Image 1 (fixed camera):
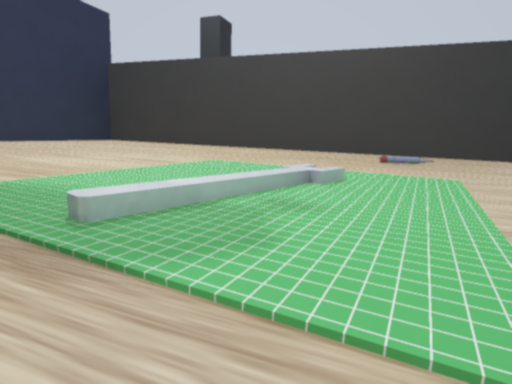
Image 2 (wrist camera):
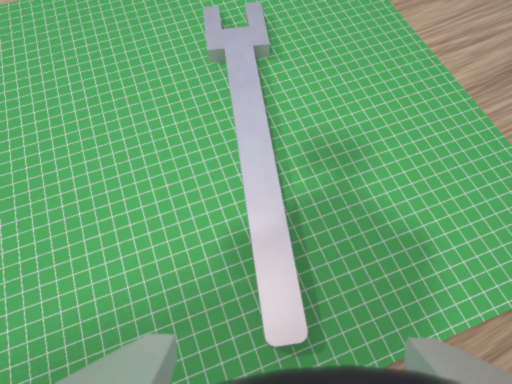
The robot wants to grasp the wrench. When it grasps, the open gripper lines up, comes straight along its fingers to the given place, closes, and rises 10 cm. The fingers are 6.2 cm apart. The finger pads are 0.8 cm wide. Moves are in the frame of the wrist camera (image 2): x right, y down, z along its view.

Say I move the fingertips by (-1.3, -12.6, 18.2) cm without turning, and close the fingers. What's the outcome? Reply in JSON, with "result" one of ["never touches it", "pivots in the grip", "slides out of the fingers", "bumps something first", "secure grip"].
{"result": "never touches it"}

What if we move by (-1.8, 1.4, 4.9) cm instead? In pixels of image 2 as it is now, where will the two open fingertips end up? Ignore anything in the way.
(158, 328) and (310, 330)

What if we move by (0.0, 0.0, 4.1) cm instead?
(199, 300) and (361, 303)

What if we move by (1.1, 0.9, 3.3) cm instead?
(227, 331) and (399, 334)
